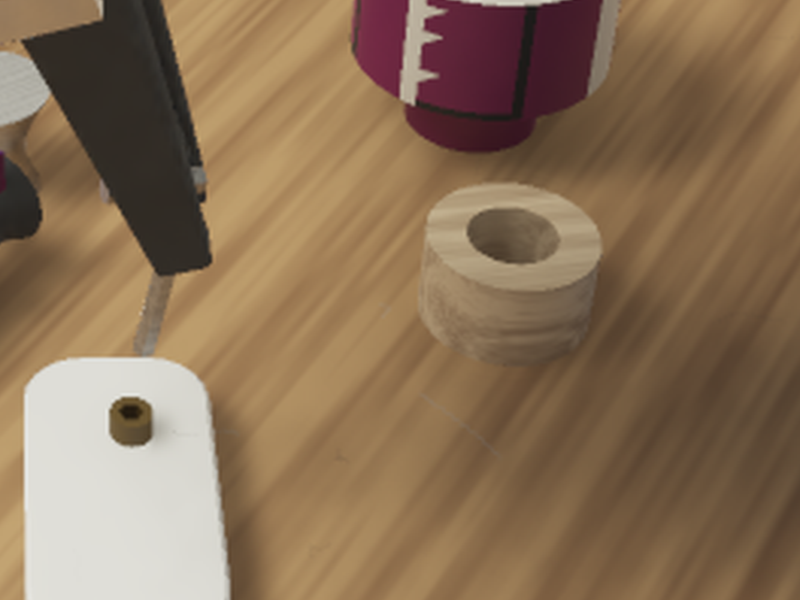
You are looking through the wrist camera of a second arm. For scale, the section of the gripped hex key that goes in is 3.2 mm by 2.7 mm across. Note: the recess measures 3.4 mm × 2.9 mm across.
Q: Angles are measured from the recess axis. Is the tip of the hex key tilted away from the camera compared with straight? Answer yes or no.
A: yes
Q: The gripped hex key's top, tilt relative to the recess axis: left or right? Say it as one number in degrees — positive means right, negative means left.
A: 10
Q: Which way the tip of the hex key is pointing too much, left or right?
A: It points too much to the left.
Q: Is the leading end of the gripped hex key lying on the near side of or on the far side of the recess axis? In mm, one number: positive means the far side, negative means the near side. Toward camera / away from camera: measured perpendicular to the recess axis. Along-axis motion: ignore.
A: -0.8
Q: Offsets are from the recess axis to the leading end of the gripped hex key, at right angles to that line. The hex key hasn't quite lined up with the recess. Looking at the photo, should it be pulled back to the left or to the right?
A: It should be pulled back to the left.
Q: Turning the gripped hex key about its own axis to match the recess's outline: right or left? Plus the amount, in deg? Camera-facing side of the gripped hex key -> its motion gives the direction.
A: Unclear from this view: somewhere between 47° left and 5° left. I'd look again from closer, or from another side.
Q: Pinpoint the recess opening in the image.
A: (131, 411)
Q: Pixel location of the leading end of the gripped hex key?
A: (143, 349)
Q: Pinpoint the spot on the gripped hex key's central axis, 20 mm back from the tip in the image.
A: (172, 244)
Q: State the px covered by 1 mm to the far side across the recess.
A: 5.4
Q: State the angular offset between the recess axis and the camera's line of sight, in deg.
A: 45
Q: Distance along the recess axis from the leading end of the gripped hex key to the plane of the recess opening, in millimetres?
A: 12.1 mm
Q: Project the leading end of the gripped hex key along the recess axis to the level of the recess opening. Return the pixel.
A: (142, 416)
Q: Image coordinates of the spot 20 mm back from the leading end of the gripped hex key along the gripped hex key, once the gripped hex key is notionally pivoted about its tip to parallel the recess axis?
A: (144, 231)
